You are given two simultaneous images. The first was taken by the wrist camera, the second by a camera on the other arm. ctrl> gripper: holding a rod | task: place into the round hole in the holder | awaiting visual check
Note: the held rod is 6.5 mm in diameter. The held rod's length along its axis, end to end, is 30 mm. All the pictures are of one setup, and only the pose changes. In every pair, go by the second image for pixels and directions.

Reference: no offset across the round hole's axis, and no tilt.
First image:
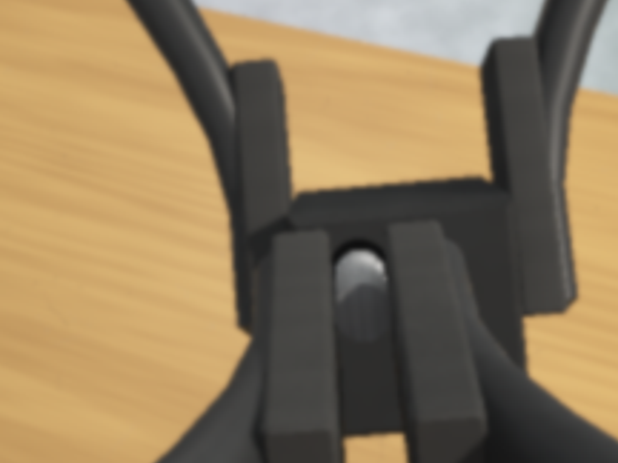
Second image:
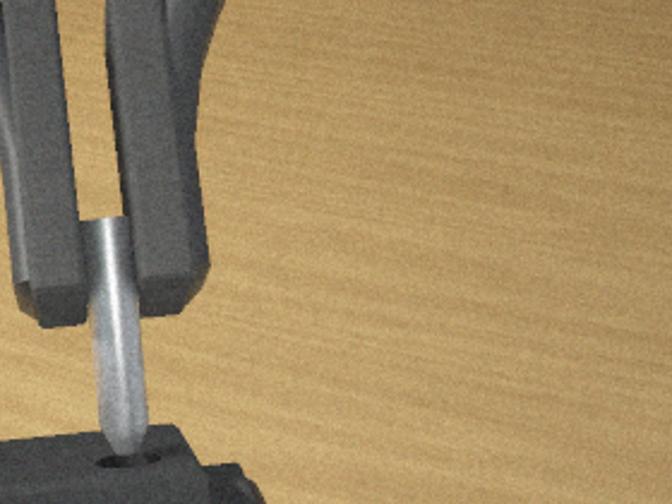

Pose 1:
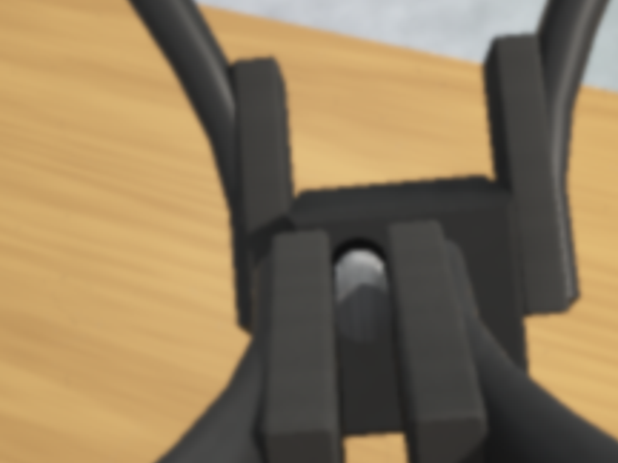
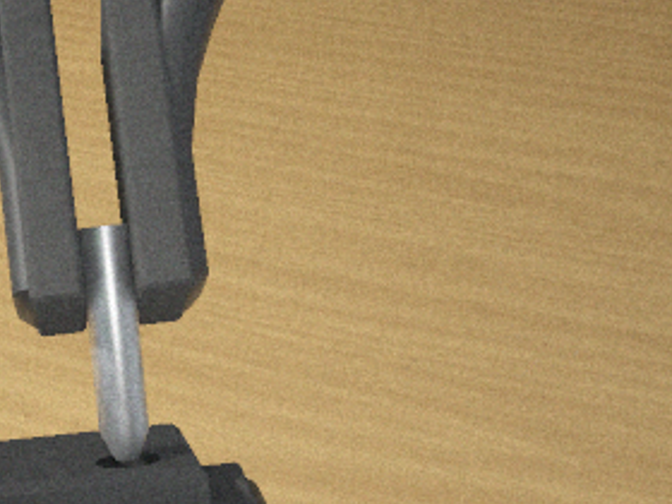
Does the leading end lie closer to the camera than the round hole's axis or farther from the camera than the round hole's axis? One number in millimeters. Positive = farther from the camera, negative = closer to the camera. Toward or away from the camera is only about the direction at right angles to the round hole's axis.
0
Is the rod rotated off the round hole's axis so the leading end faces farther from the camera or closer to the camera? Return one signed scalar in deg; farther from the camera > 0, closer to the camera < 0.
0.0
